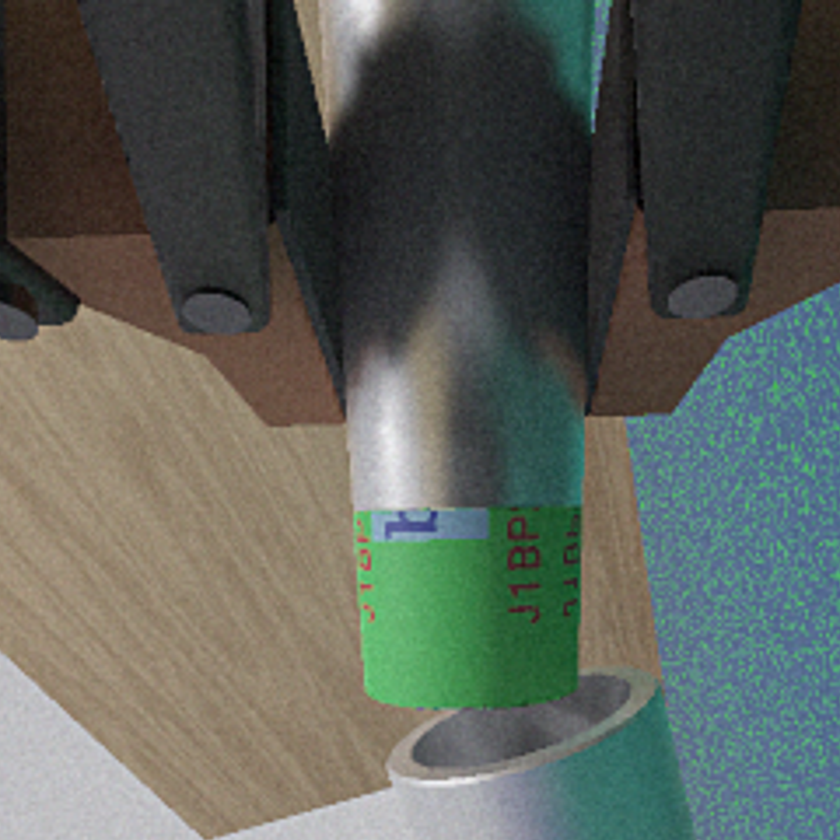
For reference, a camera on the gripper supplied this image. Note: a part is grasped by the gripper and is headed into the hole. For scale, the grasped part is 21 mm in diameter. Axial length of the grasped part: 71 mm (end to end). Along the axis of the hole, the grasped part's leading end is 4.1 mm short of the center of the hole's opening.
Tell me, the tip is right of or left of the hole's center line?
Left
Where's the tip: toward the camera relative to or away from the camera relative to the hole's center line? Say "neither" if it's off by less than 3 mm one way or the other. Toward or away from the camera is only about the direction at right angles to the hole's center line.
neither
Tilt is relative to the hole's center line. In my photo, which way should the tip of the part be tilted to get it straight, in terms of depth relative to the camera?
Away from the camera
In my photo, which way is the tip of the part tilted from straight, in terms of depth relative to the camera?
Toward the camera
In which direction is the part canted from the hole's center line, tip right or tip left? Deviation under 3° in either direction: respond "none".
Left
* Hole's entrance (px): (518, 718)
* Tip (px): (471, 689)
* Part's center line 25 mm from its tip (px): (465, 408)
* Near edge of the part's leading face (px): (478, 712)
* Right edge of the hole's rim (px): (628, 682)
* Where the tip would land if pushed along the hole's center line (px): (484, 727)
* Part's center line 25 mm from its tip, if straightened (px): (385, 422)
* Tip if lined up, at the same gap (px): (506, 679)
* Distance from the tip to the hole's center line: 3.6 mm
